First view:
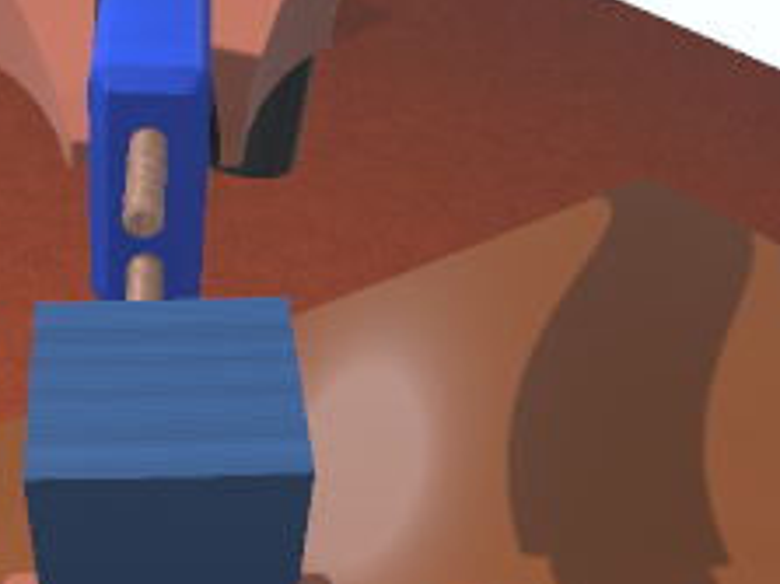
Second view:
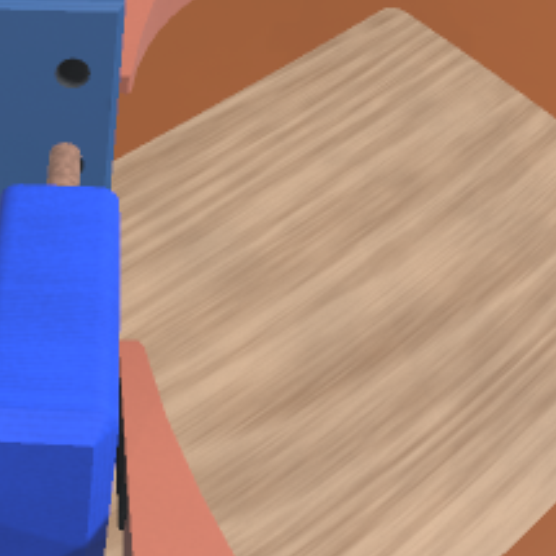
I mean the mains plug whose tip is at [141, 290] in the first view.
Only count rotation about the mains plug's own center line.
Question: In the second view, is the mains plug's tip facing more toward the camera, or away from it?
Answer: Away
